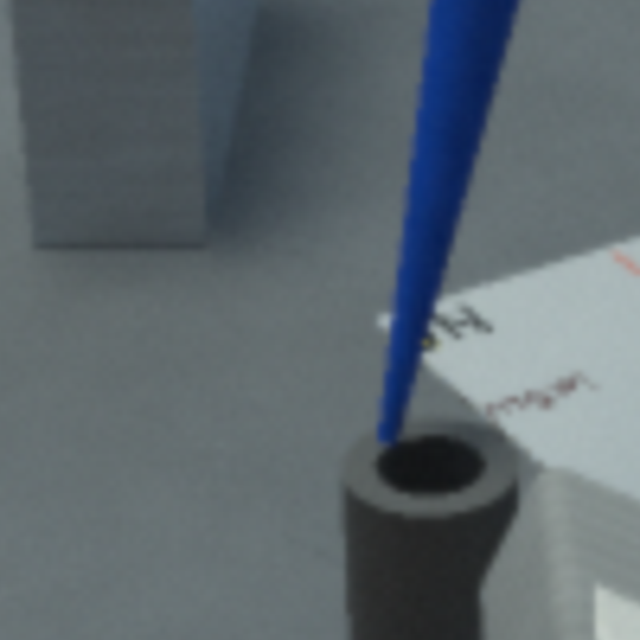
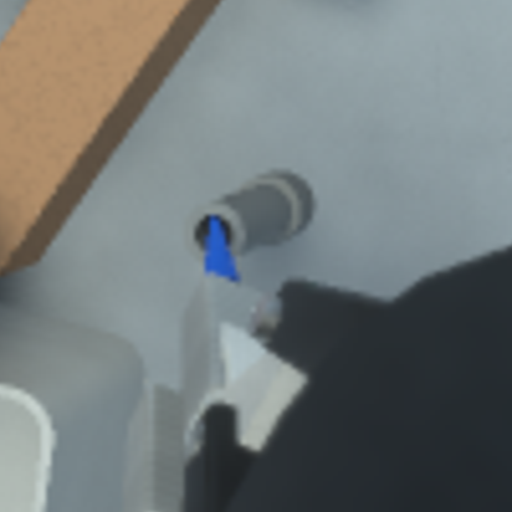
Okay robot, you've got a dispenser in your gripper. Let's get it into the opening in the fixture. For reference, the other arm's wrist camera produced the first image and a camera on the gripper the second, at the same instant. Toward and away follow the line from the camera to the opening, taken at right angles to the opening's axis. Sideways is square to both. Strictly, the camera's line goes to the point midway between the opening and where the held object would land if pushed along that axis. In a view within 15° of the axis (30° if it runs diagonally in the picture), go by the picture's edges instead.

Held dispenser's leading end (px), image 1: [387, 442]
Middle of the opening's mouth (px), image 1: [430, 465]
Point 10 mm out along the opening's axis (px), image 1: [427, 346]
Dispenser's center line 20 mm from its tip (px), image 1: [440, 173]
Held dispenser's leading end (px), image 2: [214, 219]
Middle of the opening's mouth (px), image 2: [213, 234]
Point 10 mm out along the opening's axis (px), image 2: [199, 240]
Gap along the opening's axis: 2 mm
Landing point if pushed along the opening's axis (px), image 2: [216, 219]
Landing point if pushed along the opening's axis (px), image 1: [387, 461]
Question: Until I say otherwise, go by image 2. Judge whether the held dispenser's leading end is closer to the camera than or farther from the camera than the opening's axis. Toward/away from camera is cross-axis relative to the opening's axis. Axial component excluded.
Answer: Closer
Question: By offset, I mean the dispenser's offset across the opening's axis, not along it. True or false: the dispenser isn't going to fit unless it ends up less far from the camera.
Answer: False
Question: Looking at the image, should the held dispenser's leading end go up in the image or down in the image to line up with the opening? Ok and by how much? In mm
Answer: 3 mm down
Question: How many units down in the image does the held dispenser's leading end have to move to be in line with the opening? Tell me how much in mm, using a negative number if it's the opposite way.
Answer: 3
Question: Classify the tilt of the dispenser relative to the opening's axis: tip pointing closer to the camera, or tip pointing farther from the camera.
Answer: Farther
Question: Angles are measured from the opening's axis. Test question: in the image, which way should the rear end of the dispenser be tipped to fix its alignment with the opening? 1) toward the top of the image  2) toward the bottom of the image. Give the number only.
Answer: 1
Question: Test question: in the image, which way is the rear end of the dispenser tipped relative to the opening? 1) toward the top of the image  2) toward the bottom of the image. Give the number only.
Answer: 2
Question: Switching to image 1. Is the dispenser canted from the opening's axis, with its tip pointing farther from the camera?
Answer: No
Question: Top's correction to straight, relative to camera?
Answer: 18° toward the camera.
